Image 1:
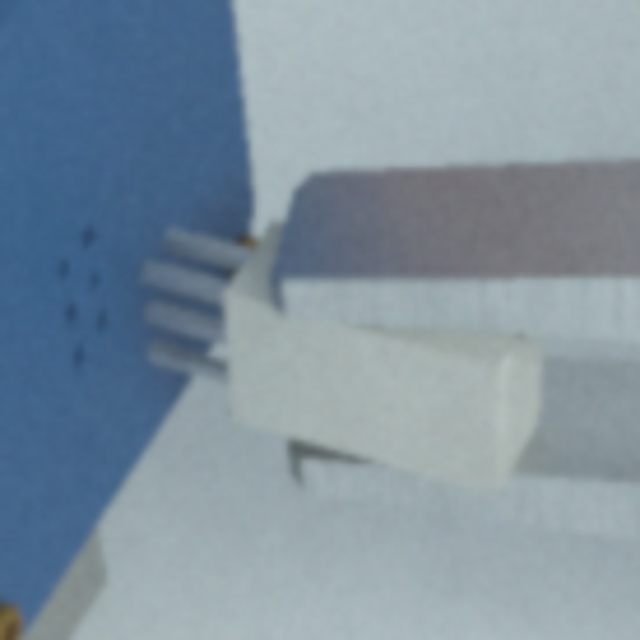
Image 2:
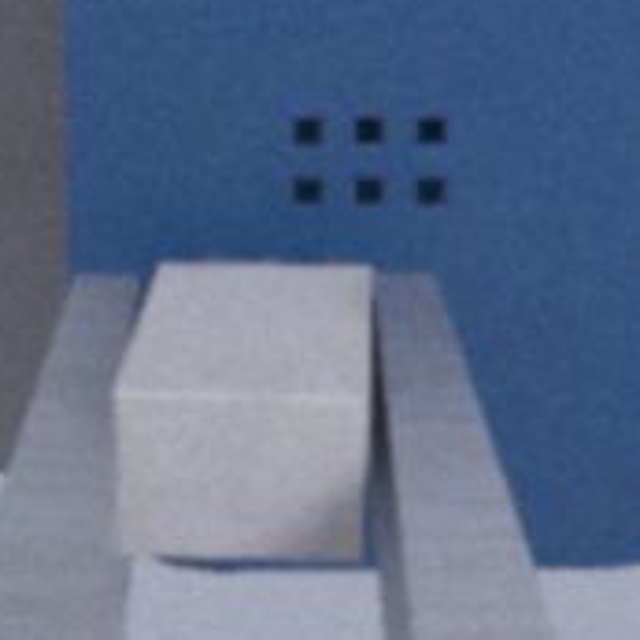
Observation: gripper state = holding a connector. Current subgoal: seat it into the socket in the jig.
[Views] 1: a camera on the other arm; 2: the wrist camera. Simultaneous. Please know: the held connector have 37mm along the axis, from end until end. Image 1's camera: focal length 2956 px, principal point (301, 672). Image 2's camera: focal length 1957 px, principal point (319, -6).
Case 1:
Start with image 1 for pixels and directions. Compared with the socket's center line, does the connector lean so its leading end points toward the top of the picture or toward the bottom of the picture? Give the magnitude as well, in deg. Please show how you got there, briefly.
Leading end at (159, 295)
30 mm back along its center line: (448, 375)
If it were straight, that would be at (449, 358)
The difference has a component of 16.6 px toward the bottom of the picture
At about 10.77 px/mm, that's 16.6 / 10.77 = 1.5 mm
Its rear end leans asin(1.5 / 30) = 3° that way, so its leading end points toward the top of the picture
=> 3 deg up
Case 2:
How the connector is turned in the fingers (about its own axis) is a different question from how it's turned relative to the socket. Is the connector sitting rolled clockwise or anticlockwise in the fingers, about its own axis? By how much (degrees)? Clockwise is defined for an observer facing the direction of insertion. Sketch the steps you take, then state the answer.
Across its leading end, its midline runs from (155, 248) to (162, 340)
Square in the fingers, that would run from (155, 248) to (162, 340)
So it's rolled about 0°
=> 0 deg
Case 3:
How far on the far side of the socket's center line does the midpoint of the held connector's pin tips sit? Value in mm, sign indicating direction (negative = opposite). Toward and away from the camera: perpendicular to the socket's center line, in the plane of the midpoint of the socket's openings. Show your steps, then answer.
Image 1: leading end at (159, 295), socket at (85, 297)
Image 2: leading end at (273, 294), socket at (368, 162)
Let g be the gap along the axis, d the offset away from image 1's camera, and s the offset downward in image 1
s ≈ -1.7 mm
In image 1 it looks 6.8 mm out along the axis: 0.91 g + 0.41 d = 6.8
In image 2 it looks -10.1 mm across the axis (right is positive): -0.83 d - 0.56 s = -10.1
Solving: g = 1.5 mm, d = 13.3 mm
=> 13.3
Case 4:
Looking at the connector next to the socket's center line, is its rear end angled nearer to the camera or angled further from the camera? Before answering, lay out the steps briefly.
If it were straight, the connector would be seen about 67° from end-on
It's seen about 69° from end-on
Its rear end leans 69 - 67 = 2° further from the camera, so its leading end points nearer to the camera
=> further
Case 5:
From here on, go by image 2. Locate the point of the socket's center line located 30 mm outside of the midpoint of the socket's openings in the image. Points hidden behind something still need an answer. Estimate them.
(394, 275)
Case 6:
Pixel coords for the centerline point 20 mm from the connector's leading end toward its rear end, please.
(257, 381)
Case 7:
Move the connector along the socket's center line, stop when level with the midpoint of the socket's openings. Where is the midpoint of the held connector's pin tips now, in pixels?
(272, 288)
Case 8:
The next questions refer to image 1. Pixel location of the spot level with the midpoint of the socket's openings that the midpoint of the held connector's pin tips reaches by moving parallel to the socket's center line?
(144, 292)
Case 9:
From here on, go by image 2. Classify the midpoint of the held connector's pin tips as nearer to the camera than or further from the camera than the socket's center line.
further
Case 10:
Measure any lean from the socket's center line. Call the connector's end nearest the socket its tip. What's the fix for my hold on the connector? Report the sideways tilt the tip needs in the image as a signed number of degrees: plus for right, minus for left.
-4°
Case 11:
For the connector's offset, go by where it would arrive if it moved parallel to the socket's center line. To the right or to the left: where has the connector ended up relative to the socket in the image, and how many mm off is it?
To the left, 9.1 mm
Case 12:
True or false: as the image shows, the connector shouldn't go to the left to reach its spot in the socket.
True
